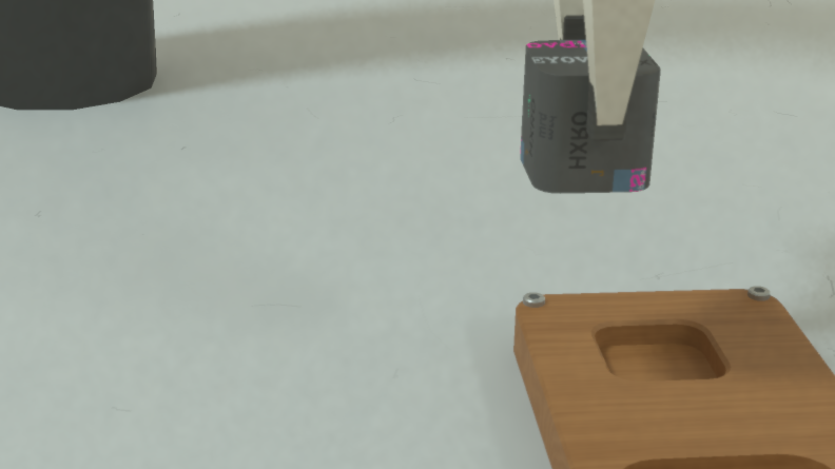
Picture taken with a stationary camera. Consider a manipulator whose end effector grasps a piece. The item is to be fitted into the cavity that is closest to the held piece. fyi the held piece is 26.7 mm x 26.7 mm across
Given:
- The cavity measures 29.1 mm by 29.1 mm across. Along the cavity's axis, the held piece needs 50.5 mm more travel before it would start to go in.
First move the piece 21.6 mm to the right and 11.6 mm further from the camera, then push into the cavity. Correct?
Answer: Yes. It's already straight, so go ahead.
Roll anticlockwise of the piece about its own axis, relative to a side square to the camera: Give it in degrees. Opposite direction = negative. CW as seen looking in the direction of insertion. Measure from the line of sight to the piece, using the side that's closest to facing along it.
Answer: 13
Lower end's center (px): (583, 170)
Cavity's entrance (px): (659, 348)
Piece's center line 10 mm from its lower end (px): (586, 129)
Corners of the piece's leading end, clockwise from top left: (516, 151), (626, 149), (655, 191), (536, 194)
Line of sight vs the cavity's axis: 62°
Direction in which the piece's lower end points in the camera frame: [-0.02, 0.91, 0.42]
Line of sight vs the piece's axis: 69°
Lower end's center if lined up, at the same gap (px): (678, 160)
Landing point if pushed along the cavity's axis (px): (569, 362)
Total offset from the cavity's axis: 24.6 mm
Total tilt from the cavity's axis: 0°
